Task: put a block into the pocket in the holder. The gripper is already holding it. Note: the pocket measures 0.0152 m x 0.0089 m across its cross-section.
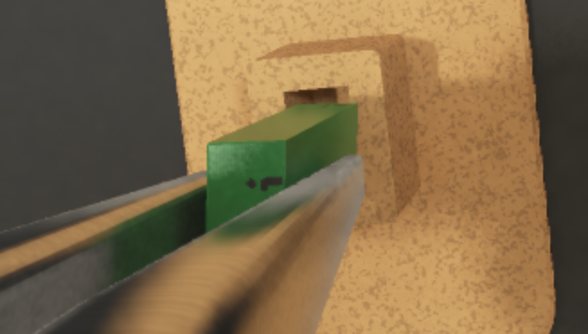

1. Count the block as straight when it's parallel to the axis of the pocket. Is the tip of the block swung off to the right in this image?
No.
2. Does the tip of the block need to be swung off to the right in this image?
Yes.
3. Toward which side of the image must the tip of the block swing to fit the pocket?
Right
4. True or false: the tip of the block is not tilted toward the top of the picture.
True
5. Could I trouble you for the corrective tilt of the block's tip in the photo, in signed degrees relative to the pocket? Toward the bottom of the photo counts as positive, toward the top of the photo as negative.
-7°
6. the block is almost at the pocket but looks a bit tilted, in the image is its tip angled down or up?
its tip is angled down.
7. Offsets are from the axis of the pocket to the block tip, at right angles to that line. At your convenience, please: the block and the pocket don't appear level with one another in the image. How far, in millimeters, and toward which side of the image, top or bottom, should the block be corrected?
Toward the top, 1 mm
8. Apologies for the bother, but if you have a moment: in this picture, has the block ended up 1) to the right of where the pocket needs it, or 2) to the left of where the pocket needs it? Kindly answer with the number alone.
1
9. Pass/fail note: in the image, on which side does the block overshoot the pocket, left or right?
Right
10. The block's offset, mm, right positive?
2 mm
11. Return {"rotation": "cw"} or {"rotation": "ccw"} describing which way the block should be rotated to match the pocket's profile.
{"rotation": "ccw"}
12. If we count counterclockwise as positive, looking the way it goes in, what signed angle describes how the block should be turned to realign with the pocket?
5°
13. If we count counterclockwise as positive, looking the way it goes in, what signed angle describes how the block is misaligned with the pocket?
-5°
